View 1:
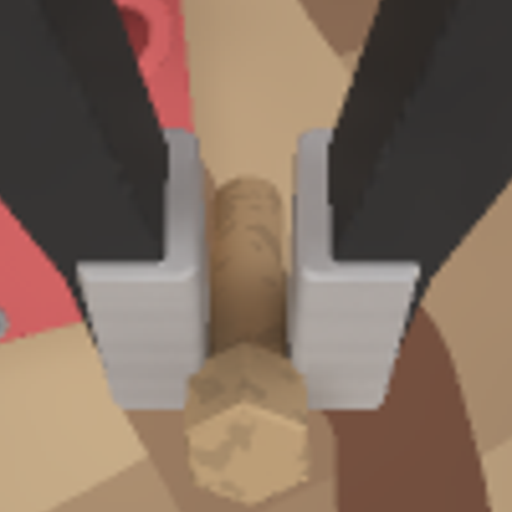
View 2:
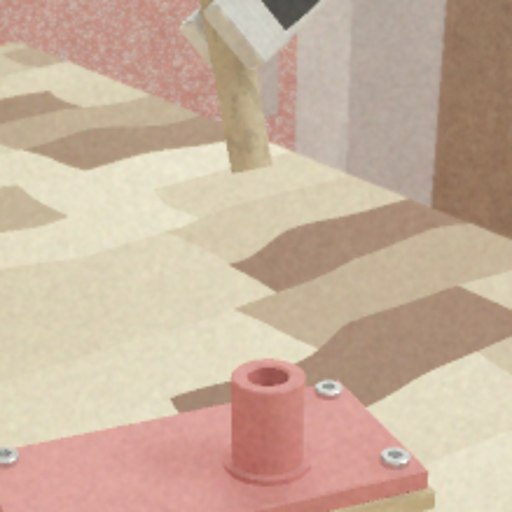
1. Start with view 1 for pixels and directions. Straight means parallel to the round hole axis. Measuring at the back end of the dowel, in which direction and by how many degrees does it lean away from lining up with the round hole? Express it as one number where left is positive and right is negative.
+21°

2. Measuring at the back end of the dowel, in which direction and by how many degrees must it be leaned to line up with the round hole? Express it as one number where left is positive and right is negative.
-21°

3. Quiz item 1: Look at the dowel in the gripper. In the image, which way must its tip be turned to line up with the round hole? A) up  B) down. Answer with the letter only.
B

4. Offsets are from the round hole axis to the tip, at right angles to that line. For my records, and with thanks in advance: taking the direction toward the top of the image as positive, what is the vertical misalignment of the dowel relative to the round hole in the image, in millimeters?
-3.8 mm
